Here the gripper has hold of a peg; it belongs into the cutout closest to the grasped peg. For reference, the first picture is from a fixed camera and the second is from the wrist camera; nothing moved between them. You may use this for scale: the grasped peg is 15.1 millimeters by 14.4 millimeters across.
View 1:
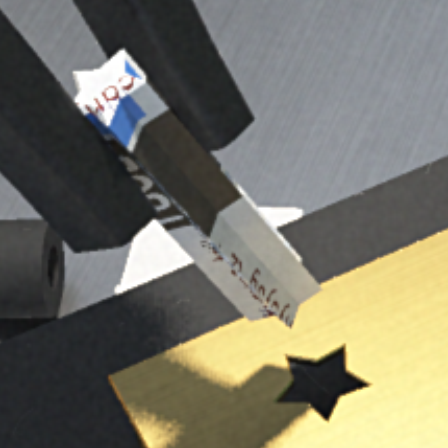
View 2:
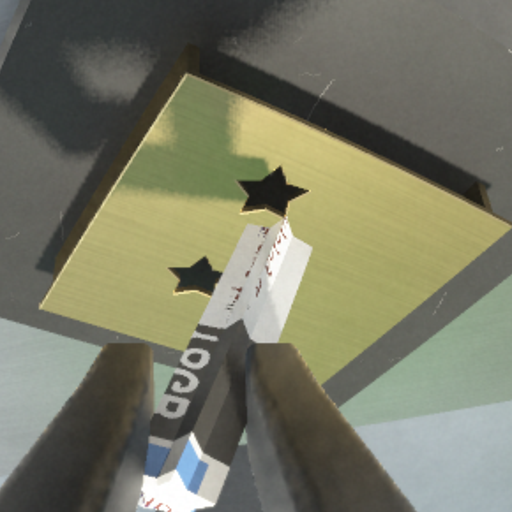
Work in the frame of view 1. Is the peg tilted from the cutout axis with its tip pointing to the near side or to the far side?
Far side

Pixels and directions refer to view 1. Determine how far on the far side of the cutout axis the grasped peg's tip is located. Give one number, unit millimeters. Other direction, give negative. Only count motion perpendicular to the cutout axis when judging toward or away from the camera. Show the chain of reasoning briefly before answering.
View 1: tip at x=286, y=297, cutout at x=320, y=381
View 2: tip at x=278, y=241, cutout at x=270, y=195
Let g be the gap along the axis, d the offset away from view 1's camera, and s the offset to the right in view 1
s ≈ -4.1 mm
In view 1 it looks 16.1 mm out along the axis: 0.64 g + 0.77 d + 0.01 s = 16.1
In view 2 it looks 10.3 mm out along the axis: 0.71 g - 0.41 d + 0.57 s = 10.3
Solving: g = 20.2 mm, d = 4.2 mm
Answer: 4.2

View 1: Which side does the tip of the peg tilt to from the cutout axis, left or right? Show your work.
Tip at x=286, y=297
50 mm back along its center line: x=160, y=155
If it were straight, that would be at x=256, y=102
The difference has a component of 102.8 px left
At about 5.97 px/mm, that's 102.8 / 5.97 = 17.2 mm
Its rear end leans asin(17.2 / 50) = 20° that way, so its tip points right
Answer: Right

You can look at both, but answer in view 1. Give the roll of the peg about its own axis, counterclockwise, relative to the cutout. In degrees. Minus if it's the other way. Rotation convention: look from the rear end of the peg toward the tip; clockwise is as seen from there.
1
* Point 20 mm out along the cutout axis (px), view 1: x=311, y=311
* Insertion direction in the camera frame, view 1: [0.02, 0.75, 0.66]
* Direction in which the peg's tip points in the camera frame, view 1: [0.33, 0.58, 0.75]
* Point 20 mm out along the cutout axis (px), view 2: x=275, y=257
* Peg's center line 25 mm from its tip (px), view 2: x=247, y=314
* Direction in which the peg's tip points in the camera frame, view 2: [0.32, -0.67, 0.67]
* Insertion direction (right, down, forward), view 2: [0.00, -0.82, 0.57]
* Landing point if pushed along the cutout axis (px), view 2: x=272, y=177
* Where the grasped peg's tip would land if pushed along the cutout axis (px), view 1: x=296, y=368

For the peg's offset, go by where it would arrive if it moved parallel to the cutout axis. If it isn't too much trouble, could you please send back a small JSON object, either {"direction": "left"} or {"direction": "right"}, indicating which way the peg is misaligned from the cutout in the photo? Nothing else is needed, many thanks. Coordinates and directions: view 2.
{"direction": "right"}

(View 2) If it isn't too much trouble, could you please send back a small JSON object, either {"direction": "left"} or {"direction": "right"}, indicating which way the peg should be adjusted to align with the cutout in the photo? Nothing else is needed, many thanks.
{"direction": "left"}
